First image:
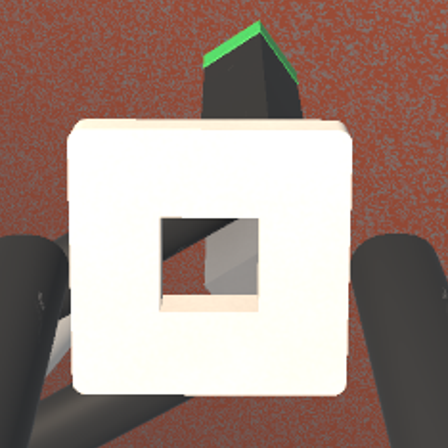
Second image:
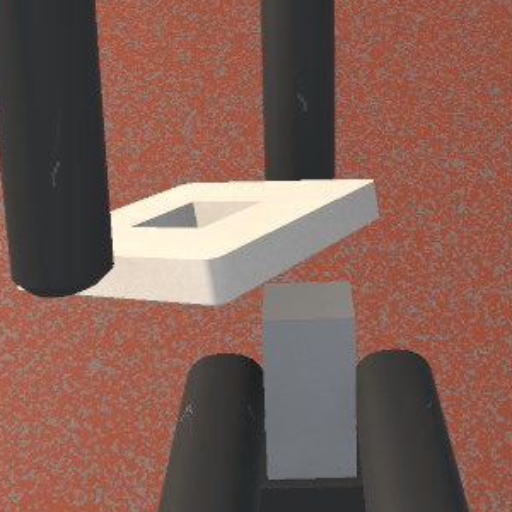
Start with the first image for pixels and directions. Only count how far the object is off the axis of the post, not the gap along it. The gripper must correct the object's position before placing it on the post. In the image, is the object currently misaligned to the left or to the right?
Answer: To the left

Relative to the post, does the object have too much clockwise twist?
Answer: Yes.

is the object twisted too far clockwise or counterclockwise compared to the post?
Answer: clockwise

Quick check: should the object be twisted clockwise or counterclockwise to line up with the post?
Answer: counterclockwise

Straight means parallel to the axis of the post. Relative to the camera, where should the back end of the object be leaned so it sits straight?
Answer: Away from the camera

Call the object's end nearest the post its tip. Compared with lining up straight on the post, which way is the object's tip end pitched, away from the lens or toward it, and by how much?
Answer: Away from the lens, 9°

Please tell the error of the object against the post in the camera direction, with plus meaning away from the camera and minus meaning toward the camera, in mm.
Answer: -13.0 mm

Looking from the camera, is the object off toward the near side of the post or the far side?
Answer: Near side
